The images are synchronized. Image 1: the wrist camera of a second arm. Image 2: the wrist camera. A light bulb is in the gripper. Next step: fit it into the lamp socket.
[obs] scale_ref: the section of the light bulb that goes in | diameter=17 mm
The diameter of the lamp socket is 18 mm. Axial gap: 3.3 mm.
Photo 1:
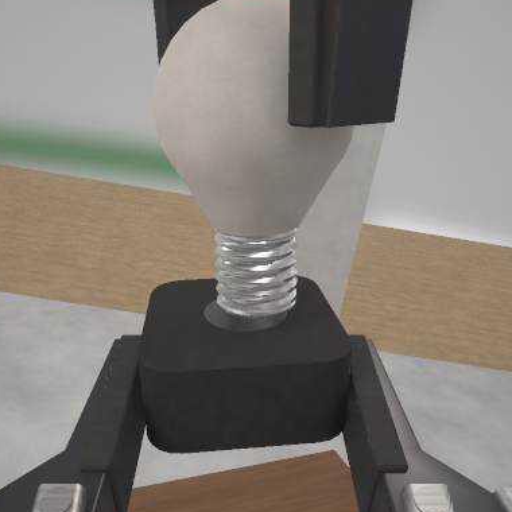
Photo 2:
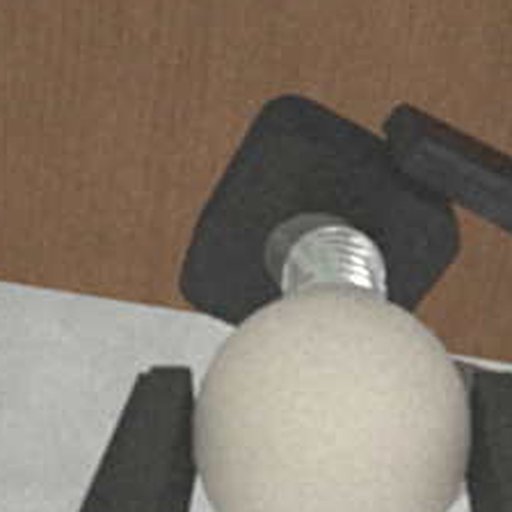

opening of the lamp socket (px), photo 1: (245, 310)
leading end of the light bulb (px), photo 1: (256, 301)
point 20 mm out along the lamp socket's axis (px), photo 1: (244, 221)
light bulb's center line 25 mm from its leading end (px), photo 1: (255, 182)
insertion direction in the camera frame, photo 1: [0.02, 0.93, 0.37]
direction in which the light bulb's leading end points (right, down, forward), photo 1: [0.02, 0.93, 0.37]
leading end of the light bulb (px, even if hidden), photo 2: (334, 265)
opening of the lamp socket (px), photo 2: (316, 257)
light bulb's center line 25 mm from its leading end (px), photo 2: (332, 360)
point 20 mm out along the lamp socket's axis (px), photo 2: (312, 328)
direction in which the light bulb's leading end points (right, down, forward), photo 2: [0.01, -0.53, 0.85]
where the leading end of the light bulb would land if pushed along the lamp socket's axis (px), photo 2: (334, 255)
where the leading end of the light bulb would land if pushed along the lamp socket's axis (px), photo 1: (256, 315)
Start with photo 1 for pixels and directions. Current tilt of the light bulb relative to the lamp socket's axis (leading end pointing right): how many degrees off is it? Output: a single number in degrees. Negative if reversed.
0
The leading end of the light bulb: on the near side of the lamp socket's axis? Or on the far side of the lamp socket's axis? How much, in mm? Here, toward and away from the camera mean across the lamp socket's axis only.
2 mm to the near side
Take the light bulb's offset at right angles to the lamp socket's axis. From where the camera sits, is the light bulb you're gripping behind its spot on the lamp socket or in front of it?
In front
